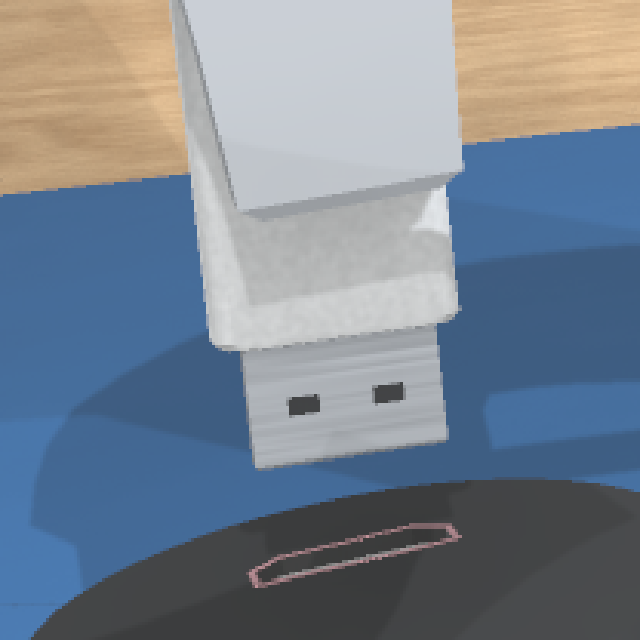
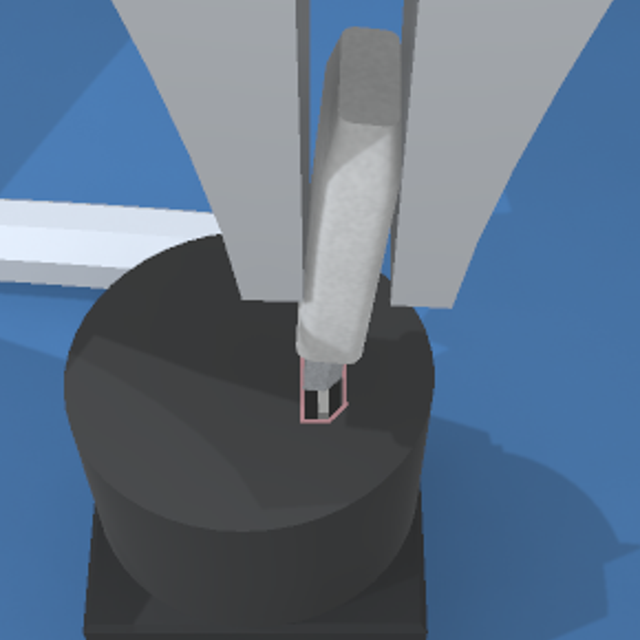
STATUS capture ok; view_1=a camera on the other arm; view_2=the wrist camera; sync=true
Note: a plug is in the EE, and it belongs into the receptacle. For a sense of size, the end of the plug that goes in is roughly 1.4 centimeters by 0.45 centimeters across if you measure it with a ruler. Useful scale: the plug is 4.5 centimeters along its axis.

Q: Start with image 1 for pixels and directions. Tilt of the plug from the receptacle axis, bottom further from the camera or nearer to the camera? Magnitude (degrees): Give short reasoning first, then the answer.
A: If it were straight, the plug would be seen about 74° from end-on
It's seen about 80° from end-on
Its top leans 80 - 74 = 6° further from the camera, so its bottom points nearer to the camera
=> nearer, 6°
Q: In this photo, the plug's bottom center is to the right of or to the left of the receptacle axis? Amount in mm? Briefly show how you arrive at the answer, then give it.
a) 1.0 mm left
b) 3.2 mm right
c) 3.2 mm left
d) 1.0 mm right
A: Bottom at [350, 451], receptacle at [352, 551]
Gap along the axis ≈ 7.6 mm
Pushed straight in, it lands at [366, 548]
Its miss has a component of 14.4 px to the right
Scale that way ≈ 13.73 px/mm
Offset = 14.4 / 13.73 = 1.0 mm
=> d
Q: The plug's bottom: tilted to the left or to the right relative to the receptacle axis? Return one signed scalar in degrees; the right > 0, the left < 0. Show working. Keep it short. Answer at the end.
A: Bottom at [350, 451]
10 mm back along its center line: [334, 317]
If it were straight, that would be at [327, 321]
The difference has a component of 7.4 px to the right
At about 13.9 px/mm, that's 7.4 / 13.9 = 0.5 mm
Its top leans asin(0.5 / 10) = 3° that way, so its bottom points to the left
=> -3
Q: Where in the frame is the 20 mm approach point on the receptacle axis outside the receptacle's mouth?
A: [307, 292]
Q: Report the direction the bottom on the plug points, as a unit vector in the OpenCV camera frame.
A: [0.10, 0.99, 0.09]
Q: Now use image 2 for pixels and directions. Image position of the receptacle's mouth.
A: [323, 372]
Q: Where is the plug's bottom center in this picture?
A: [323, 343]
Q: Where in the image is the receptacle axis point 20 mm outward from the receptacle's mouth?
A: [324, 270]
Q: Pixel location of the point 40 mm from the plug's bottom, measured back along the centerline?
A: [363, 113]
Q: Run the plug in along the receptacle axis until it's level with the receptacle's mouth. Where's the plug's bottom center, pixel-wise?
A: [323, 379]
